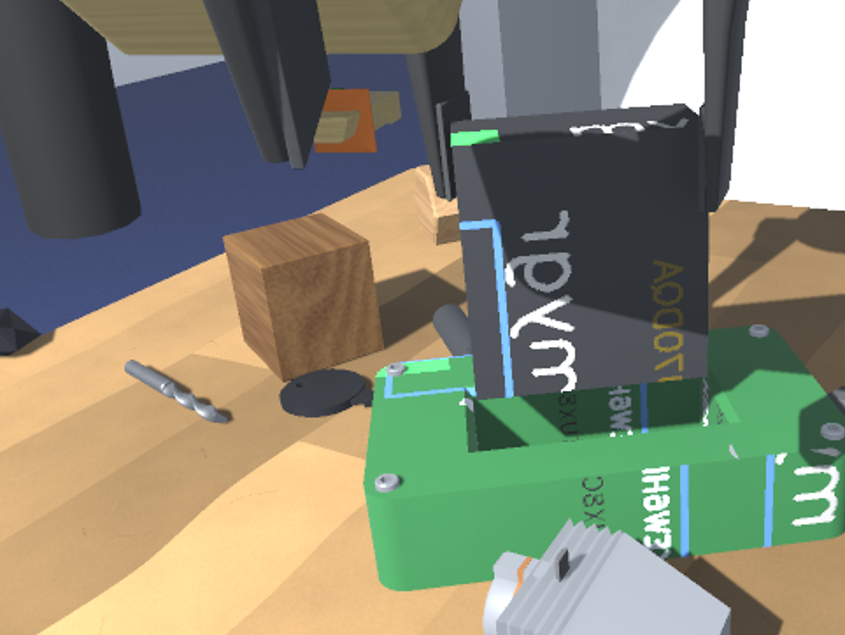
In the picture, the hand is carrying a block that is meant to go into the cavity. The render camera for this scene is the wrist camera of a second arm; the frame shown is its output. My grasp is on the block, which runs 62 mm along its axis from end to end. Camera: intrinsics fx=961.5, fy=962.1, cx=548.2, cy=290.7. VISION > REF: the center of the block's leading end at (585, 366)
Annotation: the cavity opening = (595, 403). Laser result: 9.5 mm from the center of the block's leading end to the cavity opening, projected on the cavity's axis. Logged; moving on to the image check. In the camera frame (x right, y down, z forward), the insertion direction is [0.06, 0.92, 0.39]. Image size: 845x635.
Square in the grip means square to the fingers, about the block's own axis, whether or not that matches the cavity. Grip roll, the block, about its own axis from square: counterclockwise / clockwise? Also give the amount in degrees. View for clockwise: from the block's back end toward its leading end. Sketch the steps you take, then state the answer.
Across its leading end, its midline runs from (474, 377) to (695, 355)
Square in the fingers, that would run from (483, 354) to (696, 379)
So it's rolled about 26° counterclockwise
=> 26 degrees counterclockwise
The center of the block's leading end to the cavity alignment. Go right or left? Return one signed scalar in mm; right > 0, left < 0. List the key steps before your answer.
Leading end at (585, 366), cavity at (595, 403)
Gap along the axis ≈ 9.5 mm
Pushed straight in, it lands at (587, 399)
Its miss has a component of 7.5 px left
Scale that way ≈ 3.96 px/mm
Offset = 7.5 / 3.96 = 1.9 mm
=> +1.9
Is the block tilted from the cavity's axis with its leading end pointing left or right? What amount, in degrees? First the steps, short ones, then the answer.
Leading end at (585, 366)
50 mm back along its center line: (577, 172)
If it were straight, that would be at (575, 172)
The difference has a component of 1.5 px right
At about 4.36 px/mm, that's 1.5 / 4.36 = 0.3 mm
Its back end leans asin(0.3 / 50) = 0° that way
=> 0 degrees
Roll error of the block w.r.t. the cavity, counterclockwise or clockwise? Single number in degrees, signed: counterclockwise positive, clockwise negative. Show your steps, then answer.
Across its leading end, its midline runs from (474, 377) to (695, 355)
Matched to the cavity, that would run from (474, 377) to (695, 355)
So it's rolled about 0°
=> 0
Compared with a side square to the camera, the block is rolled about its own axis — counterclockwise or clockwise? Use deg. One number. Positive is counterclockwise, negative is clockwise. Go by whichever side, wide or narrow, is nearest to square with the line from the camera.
+7
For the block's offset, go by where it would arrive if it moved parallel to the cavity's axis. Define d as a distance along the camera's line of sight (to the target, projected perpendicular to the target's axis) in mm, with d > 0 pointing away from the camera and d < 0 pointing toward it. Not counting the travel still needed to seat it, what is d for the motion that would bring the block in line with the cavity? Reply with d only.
-2.0
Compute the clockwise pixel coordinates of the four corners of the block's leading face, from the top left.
(472, 356), (684, 335), (707, 376), (476, 400)
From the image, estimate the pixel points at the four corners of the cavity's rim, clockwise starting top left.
(471, 389), (700, 364), (730, 418), (476, 447)
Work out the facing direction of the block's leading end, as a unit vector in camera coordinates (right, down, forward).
[0.06, 0.92, 0.39]
